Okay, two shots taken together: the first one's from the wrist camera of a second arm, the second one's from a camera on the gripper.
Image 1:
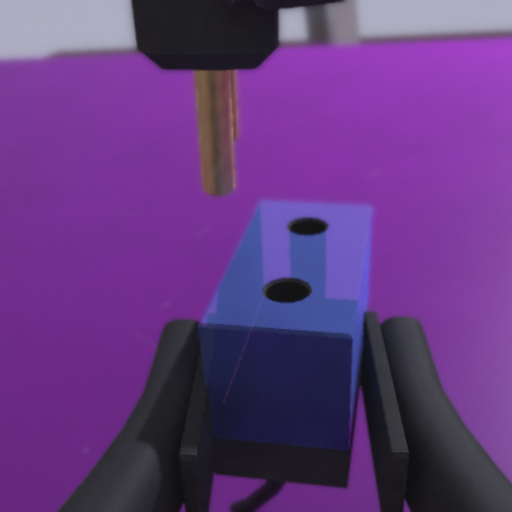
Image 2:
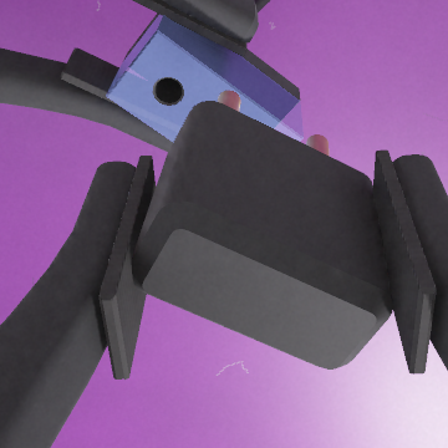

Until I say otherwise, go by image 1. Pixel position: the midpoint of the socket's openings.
(298, 255)

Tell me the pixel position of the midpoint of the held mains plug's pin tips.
(222, 163)

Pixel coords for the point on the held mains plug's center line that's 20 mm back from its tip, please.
(214, 17)

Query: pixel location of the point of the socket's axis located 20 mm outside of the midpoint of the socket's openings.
(295, 114)

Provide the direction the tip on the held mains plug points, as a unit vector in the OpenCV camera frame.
[-0.01, 0.83, 0.56]

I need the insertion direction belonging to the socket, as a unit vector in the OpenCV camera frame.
[0.02, 0.85, 0.53]

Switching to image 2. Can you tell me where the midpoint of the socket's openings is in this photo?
(205, 118)

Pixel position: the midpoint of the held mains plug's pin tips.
(273, 121)

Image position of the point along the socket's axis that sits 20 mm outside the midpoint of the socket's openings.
(196, 167)

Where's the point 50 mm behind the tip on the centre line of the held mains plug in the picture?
(259, 303)

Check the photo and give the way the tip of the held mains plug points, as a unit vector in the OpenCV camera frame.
[0.06, -0.50, 0.87]

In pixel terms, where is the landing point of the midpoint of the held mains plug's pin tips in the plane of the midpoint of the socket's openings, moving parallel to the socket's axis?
(273, 99)

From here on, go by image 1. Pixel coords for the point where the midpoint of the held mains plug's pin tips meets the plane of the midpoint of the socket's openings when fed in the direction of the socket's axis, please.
(227, 225)

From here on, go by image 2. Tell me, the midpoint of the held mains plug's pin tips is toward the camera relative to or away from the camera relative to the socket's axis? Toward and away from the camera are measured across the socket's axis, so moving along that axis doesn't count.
toward

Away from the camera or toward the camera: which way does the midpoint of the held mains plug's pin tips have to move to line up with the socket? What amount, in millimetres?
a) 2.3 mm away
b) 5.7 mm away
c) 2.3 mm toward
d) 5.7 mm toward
b

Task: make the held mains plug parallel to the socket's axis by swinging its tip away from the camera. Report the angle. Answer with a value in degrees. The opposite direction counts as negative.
0

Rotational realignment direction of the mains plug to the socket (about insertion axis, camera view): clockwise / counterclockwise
clockwise

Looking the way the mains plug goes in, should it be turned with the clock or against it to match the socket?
With it

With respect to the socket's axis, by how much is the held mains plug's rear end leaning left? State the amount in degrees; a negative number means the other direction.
2

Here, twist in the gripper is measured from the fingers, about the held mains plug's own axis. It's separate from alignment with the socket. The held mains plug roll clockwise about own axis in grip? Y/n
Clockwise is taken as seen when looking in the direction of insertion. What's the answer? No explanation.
yes

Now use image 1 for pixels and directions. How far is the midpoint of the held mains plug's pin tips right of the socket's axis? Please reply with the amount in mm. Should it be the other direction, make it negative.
-10.2

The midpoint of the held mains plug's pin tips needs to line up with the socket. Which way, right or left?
right

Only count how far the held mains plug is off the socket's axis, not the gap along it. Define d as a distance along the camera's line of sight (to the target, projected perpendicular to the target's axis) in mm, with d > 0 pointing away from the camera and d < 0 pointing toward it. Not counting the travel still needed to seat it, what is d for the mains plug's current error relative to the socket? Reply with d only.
10.6

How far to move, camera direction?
10.6 mm toward the camera.
